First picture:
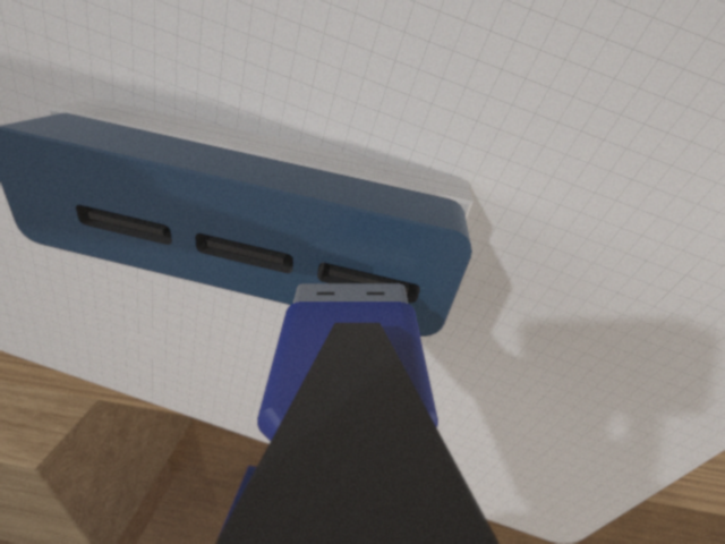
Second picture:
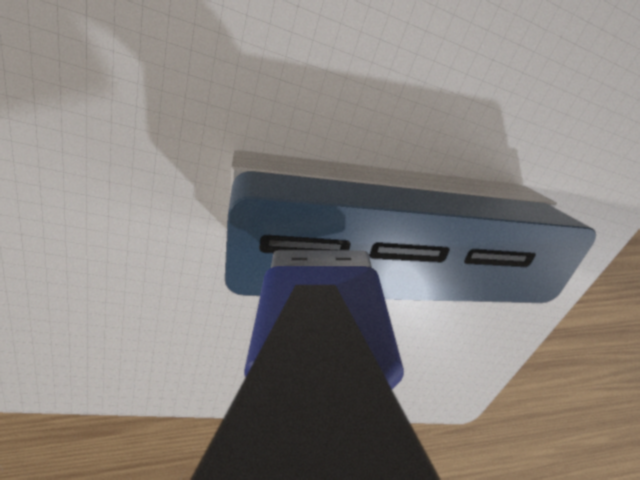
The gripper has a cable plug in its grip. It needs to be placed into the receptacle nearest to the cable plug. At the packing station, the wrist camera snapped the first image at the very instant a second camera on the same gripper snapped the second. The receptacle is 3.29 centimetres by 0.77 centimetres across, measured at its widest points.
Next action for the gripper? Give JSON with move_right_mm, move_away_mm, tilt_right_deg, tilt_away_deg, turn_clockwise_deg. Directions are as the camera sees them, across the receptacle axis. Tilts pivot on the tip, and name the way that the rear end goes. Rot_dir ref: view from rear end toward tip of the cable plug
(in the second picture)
{"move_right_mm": -3.8, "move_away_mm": -1.7, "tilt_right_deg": 9, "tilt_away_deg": 2, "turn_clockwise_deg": 10}
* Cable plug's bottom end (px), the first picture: x=351, y=293
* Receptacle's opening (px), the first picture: x=367, y=282
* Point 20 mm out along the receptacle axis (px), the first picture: x=357, y=323
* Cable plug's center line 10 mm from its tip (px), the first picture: x=350, y=314
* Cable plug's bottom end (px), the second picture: x=321, y=258
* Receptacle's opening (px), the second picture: x=306, y=246
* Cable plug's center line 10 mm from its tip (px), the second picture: x=321, y=277
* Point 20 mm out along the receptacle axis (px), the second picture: x=315, y=280
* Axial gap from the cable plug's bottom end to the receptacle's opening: 7.5 mm
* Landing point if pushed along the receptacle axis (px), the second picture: x=317, y=247
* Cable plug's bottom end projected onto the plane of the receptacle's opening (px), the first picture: x=355, y=279
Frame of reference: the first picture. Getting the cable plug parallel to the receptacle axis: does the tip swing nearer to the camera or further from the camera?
Nearer
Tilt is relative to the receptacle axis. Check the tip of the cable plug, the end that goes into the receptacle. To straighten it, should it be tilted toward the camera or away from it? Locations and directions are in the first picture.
Toward the camera
